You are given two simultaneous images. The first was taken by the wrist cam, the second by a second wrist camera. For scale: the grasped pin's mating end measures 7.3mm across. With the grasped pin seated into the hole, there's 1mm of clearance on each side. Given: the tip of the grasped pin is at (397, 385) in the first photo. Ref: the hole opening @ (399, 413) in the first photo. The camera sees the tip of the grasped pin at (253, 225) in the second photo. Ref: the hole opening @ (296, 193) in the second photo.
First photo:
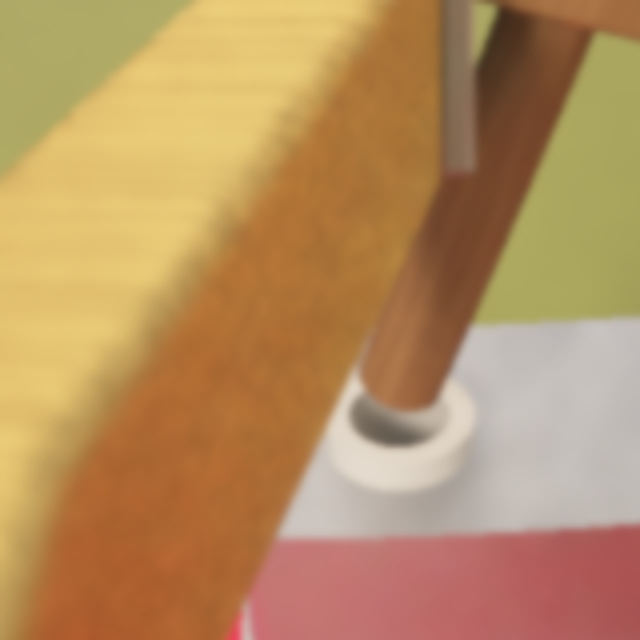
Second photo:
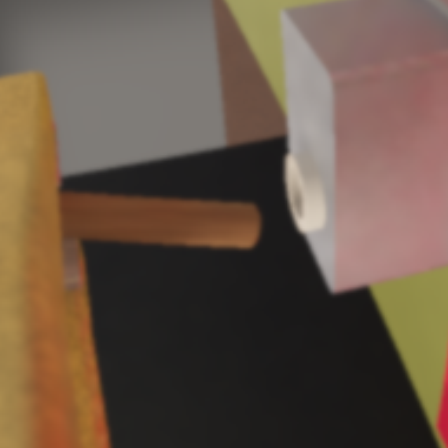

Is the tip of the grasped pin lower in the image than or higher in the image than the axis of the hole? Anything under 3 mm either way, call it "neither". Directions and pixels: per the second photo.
Lower
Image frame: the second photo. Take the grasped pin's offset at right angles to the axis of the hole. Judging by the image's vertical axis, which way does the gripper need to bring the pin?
Up
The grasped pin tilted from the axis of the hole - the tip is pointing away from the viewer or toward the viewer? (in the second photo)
Away
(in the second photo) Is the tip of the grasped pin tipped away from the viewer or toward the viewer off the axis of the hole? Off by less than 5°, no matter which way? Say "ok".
Away
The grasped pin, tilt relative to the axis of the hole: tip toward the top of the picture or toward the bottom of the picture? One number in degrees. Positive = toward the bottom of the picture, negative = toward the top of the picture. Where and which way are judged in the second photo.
13
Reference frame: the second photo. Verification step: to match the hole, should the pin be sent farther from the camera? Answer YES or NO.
YES
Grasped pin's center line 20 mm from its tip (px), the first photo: (472, 204)
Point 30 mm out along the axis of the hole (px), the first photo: (392, 139)
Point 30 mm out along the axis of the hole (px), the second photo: (127, 225)
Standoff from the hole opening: 9 mm
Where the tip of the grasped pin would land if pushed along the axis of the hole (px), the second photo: (306, 215)
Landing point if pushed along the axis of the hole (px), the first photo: (399, 462)
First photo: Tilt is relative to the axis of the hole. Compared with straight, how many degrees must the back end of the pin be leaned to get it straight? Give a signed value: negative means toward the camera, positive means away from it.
+2°
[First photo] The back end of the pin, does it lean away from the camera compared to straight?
No
